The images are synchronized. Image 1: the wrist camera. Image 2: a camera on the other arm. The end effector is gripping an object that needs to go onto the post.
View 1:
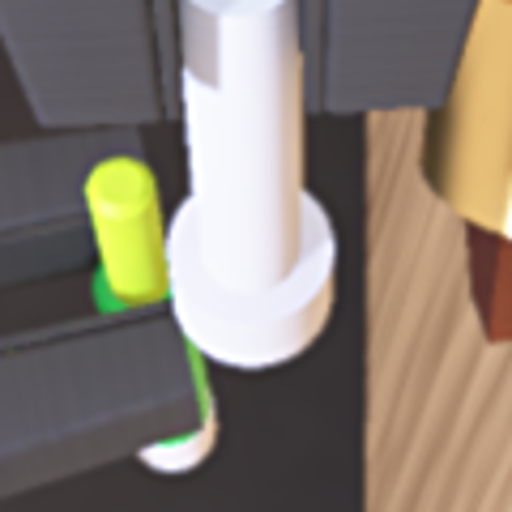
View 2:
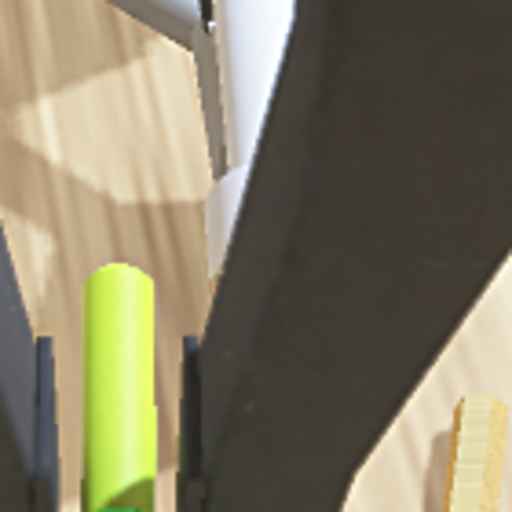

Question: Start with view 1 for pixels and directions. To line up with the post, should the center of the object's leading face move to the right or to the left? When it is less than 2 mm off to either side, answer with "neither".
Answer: left
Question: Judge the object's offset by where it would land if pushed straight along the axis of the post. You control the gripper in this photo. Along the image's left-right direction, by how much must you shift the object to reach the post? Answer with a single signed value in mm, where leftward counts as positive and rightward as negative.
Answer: +10.1 mm
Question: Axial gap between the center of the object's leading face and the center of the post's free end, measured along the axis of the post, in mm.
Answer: 5.9 mm
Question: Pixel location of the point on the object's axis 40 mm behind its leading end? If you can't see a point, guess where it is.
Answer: (242, 69)
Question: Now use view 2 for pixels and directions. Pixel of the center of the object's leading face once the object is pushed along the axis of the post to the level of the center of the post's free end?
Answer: (286, 338)
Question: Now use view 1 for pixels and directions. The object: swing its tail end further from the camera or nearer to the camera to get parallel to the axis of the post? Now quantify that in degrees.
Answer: nearer, 2.5°
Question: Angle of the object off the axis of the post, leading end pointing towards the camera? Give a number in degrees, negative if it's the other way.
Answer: 2.5
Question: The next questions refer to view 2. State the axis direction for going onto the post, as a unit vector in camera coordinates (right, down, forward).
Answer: [0.00, 0.88, -0.48]
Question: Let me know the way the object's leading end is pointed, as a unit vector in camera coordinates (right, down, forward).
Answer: [0.04, 0.86, -0.50]
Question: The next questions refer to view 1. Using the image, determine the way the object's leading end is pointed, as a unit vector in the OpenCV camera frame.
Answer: [0.01, 0.52, 0.85]
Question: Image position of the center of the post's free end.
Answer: (120, 184)
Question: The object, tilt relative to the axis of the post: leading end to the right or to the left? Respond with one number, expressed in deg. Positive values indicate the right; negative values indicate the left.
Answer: -1.4
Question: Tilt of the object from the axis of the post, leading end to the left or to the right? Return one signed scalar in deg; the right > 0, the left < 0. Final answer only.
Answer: -1.4
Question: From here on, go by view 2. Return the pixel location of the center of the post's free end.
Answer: (118, 279)
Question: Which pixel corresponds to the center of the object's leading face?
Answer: (284, 284)
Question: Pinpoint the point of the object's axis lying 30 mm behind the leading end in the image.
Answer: (258, 41)
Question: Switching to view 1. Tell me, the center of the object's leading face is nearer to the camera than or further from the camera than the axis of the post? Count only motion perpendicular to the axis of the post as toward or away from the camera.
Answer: nearer
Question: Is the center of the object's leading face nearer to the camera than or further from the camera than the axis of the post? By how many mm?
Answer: nearer, 14.6 mm
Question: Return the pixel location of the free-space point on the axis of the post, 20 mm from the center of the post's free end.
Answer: (99, 90)
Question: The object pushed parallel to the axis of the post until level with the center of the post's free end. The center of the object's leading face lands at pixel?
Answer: (254, 315)
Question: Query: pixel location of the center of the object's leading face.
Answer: (252, 291)
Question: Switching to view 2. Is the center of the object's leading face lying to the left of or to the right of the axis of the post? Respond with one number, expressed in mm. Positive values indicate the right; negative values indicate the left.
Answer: 14.7
